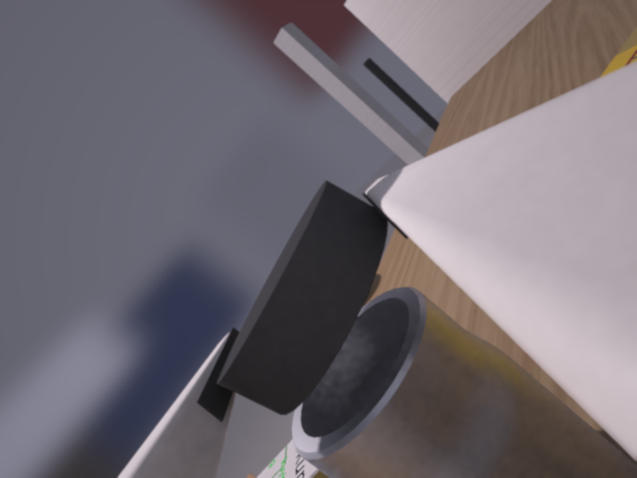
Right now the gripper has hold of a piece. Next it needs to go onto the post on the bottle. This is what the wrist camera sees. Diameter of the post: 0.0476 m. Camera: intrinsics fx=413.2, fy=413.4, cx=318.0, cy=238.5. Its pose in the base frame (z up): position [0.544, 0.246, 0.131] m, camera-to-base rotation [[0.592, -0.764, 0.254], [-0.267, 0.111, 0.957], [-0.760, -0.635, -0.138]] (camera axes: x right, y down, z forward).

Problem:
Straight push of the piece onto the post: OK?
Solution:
Not yet. Tilt the piece's tail end 11 degrees toward the top of the picture and 4 degrees to the near side, pivoting on its leading end. Move the piece 6.8 mm toward the bottom of the picture and 1.3 mm to the near side. Then slide it straight on.
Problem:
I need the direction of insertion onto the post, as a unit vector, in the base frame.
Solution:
[0.00, 0.00, -1.00]
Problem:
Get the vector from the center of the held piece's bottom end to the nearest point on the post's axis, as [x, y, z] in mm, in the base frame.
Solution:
[-6.9, -0.5, 0.0]
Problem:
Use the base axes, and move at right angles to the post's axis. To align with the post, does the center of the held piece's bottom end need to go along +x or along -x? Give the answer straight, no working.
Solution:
-x
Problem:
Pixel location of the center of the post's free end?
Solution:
(351, 361)
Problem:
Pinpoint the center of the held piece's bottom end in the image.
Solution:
(329, 307)
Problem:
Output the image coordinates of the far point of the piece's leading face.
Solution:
(315, 298)
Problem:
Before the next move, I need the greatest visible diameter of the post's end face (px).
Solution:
194
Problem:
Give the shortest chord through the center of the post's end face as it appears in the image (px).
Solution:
75
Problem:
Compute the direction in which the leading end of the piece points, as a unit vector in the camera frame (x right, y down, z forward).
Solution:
[0.87, 0.48, 0.10]
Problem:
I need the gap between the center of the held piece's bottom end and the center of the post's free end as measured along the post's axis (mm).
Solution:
12.3
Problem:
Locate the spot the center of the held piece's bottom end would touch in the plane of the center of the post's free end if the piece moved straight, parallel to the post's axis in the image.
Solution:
(367, 337)
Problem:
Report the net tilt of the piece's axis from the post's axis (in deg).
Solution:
11
